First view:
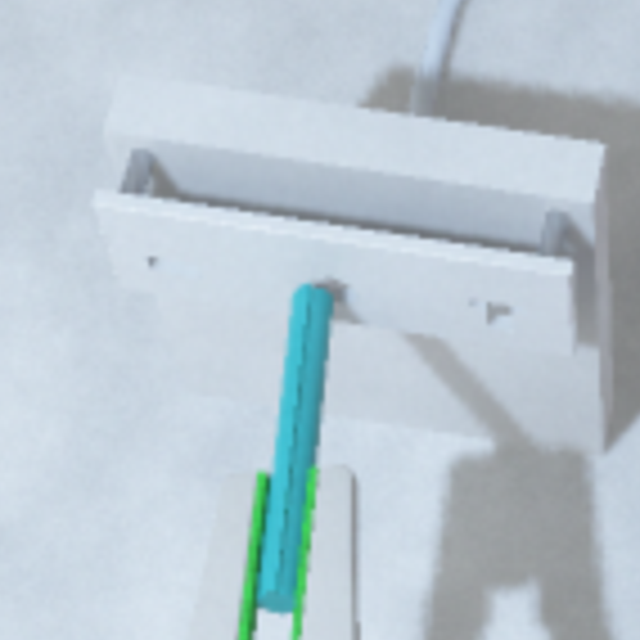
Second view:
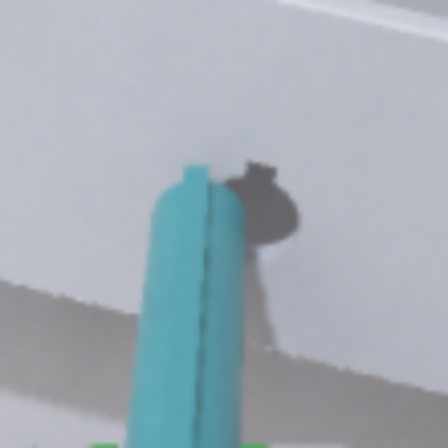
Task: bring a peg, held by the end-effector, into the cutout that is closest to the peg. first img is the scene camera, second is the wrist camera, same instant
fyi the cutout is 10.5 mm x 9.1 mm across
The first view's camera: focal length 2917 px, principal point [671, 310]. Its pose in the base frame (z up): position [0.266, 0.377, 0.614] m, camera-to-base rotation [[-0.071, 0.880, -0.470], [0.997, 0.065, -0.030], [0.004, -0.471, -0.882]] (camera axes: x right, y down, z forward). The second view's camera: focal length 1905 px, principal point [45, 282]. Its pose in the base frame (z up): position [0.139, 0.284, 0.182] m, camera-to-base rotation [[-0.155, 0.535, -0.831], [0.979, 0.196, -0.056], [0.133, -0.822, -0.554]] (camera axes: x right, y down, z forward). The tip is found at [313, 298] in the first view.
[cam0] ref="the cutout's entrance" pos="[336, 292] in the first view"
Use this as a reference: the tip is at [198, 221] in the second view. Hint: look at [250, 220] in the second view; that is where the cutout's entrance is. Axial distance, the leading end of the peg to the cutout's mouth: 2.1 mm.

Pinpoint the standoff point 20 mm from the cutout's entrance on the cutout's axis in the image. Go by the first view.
[314, 379]
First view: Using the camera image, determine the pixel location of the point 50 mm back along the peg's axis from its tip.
[289, 516]
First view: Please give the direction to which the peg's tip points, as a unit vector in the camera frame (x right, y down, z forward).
[0.03, -0.84, 0.54]
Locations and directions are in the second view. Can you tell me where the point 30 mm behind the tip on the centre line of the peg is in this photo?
[186, 398]
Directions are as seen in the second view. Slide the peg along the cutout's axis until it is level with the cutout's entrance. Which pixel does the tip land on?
[202, 210]
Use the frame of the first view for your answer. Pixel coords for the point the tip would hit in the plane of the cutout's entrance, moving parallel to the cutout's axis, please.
[315, 289]
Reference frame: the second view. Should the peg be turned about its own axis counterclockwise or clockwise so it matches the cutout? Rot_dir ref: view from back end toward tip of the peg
clockwise
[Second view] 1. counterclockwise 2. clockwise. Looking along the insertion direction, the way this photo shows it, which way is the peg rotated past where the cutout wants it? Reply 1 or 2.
1
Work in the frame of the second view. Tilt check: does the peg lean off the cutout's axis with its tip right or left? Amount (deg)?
left, 7 deg
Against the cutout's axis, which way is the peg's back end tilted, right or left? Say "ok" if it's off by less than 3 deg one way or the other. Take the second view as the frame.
right
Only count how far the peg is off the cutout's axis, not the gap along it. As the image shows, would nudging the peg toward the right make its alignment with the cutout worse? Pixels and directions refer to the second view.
No
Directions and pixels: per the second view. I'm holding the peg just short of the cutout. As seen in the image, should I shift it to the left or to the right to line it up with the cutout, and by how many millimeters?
To the right, 4.3 mm
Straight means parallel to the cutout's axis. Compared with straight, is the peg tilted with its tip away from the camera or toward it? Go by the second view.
It's tilted with its tip away from the camera.
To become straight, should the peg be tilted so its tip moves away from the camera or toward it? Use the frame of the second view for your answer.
It should be tilted so its tip moves toward the camera.
